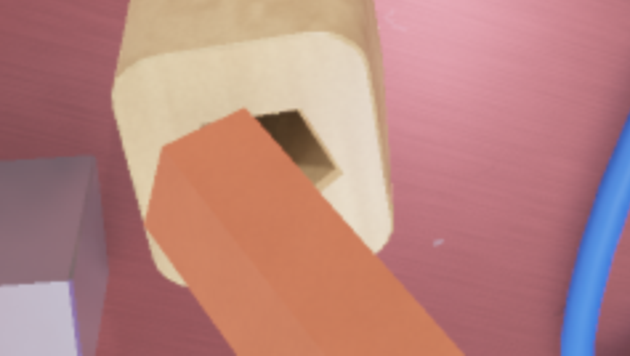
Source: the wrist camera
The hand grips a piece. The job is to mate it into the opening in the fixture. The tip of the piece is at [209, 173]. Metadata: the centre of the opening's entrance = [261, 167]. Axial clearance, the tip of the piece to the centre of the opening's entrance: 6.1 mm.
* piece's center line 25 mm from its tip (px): [323, 315]
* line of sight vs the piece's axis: 48 degrees
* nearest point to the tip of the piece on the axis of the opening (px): [260, 204]
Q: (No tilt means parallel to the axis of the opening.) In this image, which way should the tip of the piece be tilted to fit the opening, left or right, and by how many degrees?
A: Right, 31 degrees
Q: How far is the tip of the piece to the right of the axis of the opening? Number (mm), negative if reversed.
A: -6.0
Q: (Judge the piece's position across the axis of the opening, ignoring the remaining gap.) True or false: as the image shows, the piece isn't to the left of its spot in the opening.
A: False
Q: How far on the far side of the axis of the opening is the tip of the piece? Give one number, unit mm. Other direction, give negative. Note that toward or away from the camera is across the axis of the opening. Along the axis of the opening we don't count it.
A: -4.7
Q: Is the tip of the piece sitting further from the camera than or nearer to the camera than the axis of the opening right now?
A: nearer
